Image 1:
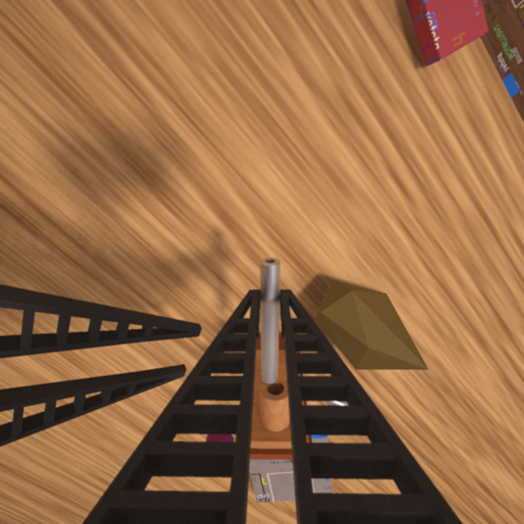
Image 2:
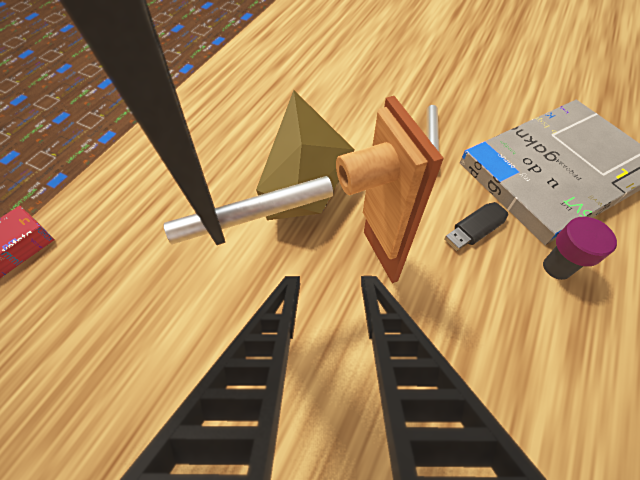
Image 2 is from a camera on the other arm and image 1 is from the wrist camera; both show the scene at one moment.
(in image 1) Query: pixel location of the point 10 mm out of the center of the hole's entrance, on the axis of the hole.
[275, 374]

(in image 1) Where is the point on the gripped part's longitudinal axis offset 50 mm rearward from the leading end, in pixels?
[270, 299]

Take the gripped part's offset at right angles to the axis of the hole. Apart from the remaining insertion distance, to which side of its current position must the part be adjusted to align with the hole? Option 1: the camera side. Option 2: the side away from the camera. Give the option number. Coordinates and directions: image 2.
2

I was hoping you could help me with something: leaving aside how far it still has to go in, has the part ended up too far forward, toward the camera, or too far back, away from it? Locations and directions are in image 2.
forward

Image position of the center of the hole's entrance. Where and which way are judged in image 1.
[275, 387]

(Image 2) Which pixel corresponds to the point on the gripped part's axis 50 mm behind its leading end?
[217, 219]

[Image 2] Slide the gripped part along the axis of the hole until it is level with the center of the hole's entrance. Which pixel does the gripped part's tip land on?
[346, 180]

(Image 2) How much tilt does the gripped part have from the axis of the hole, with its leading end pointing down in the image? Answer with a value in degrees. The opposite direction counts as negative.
1

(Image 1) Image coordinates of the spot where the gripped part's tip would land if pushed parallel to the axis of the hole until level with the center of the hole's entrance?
[269, 388]

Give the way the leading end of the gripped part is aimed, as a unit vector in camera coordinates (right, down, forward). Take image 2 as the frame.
[0.93, -0.30, 0.20]

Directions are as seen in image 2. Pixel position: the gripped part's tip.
[329, 186]

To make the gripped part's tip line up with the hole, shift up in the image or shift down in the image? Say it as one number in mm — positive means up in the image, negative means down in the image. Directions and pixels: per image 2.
2.4

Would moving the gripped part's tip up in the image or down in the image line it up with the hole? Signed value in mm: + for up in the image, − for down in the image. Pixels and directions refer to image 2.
2.4

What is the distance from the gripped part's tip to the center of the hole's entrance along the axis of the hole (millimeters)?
8.3 mm

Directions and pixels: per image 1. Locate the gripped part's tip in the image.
[269, 376]

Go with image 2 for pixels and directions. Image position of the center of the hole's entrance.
[343, 176]
